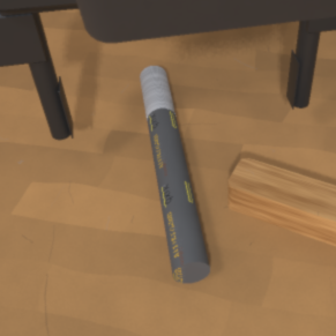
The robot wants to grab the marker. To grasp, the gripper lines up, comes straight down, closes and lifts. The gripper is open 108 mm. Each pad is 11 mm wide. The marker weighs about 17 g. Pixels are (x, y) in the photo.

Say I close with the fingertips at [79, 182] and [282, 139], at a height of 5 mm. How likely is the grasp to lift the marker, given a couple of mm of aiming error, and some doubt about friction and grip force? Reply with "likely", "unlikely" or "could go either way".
likely
